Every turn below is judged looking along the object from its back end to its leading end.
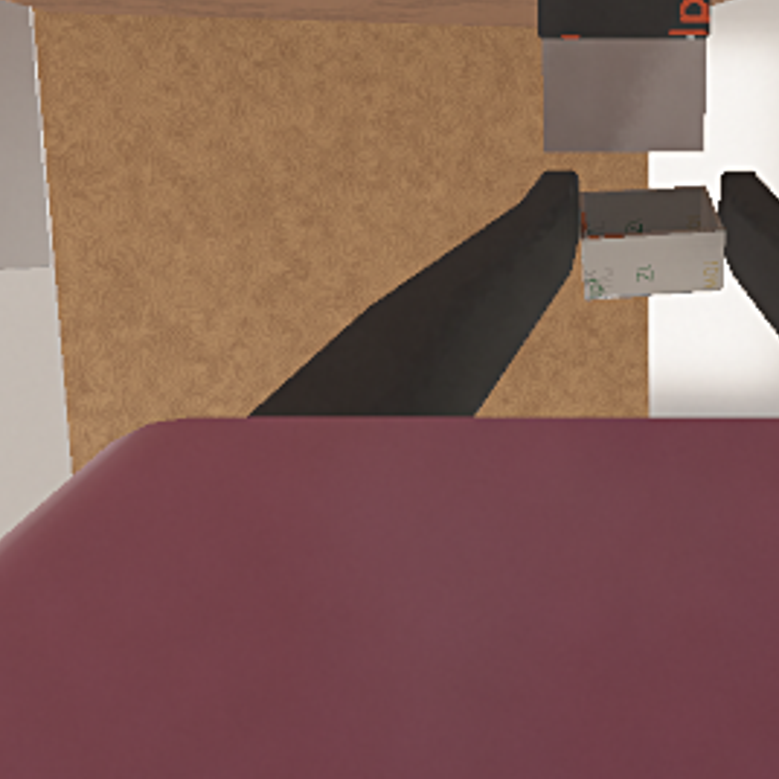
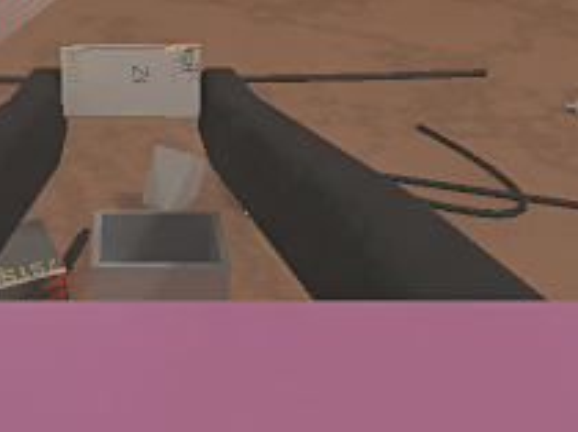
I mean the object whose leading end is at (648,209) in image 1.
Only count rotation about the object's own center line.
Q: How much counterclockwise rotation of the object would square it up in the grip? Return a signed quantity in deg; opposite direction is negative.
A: 6
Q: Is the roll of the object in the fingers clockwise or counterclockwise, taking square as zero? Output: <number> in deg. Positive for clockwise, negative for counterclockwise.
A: 6
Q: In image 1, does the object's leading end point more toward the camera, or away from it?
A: Toward
